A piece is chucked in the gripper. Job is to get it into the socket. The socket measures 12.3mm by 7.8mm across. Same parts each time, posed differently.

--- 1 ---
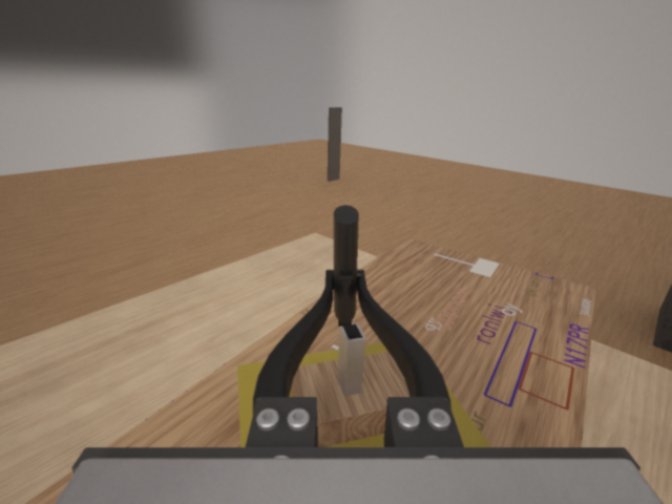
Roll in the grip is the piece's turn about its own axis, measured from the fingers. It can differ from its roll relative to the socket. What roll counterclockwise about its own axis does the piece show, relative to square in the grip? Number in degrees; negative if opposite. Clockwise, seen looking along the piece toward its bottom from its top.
0
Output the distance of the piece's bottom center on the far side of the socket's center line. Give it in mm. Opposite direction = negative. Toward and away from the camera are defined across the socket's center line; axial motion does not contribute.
-0.5
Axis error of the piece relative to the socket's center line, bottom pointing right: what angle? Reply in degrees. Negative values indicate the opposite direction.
+2
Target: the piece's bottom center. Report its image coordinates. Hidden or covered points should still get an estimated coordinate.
[344, 320]
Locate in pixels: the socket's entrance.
[352, 331]
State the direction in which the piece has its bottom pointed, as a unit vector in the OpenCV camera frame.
[0.00, 0.90, 0.44]

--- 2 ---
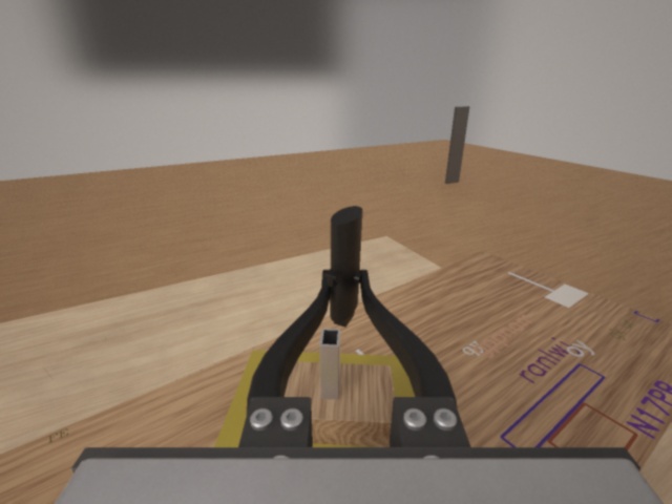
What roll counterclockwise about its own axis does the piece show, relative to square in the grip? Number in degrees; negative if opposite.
-25
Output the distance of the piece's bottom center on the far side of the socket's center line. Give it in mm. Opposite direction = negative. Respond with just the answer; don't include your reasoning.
-0.3
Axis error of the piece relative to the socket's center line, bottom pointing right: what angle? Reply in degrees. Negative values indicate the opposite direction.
-1
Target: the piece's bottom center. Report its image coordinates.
[344, 319]
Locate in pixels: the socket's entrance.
[330, 337]
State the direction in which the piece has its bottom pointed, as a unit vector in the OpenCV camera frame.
[-0.01, 0.89, 0.45]

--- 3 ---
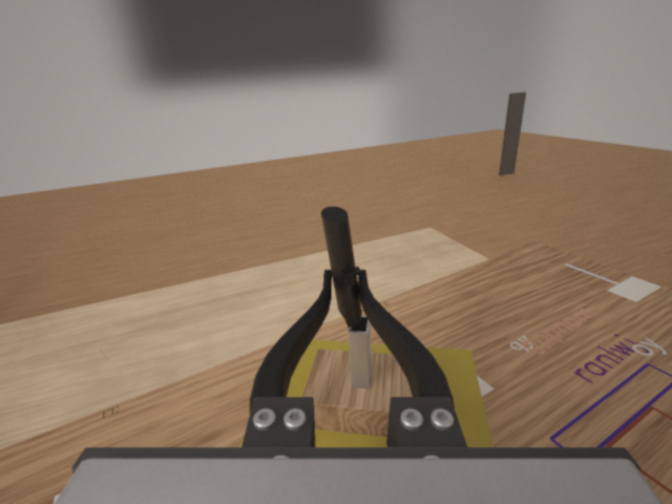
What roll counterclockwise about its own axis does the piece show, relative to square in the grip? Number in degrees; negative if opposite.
+13
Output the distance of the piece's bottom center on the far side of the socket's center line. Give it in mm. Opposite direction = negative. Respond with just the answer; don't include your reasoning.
+0.8
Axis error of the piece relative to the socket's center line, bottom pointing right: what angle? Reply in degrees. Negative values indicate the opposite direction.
+5
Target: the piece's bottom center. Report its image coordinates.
[351, 319]
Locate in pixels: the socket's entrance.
[359, 323]
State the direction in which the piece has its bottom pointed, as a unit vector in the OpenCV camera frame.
[0.15, 0.90, 0.42]

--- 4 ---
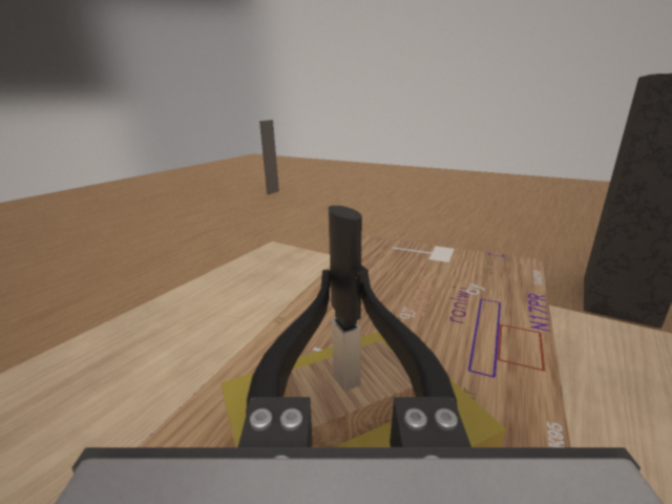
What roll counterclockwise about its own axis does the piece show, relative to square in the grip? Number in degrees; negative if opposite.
+26
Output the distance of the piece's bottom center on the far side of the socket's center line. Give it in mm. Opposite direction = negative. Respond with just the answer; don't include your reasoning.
+0.2
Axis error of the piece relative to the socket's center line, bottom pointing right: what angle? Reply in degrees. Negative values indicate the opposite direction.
0
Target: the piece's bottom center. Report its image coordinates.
[345, 320]
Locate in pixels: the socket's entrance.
[345, 323]
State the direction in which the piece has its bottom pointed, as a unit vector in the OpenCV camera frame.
[0.02, 0.92, 0.39]

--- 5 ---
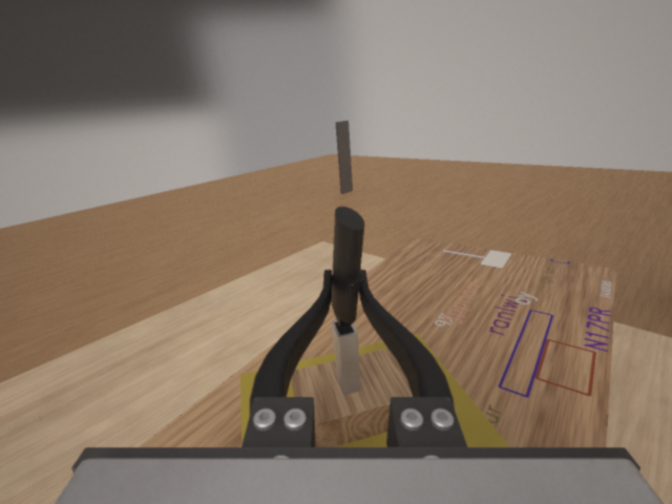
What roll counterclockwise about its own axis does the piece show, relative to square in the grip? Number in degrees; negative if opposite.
+16
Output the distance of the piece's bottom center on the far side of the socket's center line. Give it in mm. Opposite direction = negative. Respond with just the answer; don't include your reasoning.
+3.9
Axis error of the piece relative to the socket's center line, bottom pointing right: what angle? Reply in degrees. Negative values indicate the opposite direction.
-7
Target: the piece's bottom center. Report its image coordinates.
[342, 318]
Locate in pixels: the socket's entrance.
[344, 327]
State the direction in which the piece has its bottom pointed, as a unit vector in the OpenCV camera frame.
[-0.04, 0.86, 0.50]

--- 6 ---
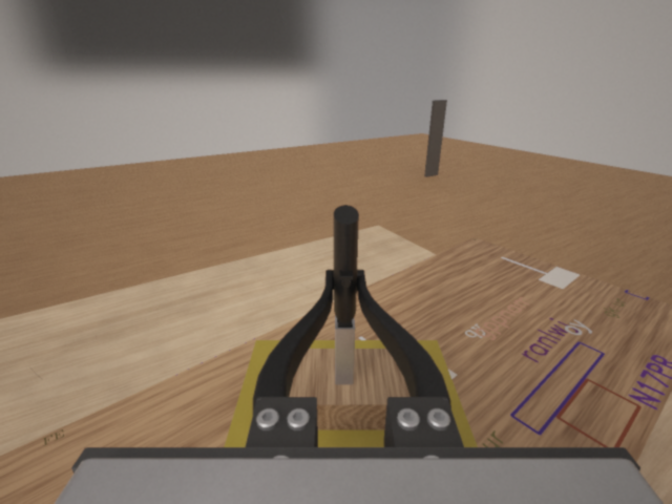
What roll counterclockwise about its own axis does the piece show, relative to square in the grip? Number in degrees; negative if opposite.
0
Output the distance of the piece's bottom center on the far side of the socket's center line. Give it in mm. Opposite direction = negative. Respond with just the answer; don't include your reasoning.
0.0
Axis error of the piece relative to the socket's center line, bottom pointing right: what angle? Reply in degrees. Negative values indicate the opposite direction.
0
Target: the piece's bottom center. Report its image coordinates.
[344, 320]
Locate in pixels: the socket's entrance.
[344, 320]
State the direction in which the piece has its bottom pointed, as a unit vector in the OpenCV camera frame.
[0.00, 0.90, 0.44]
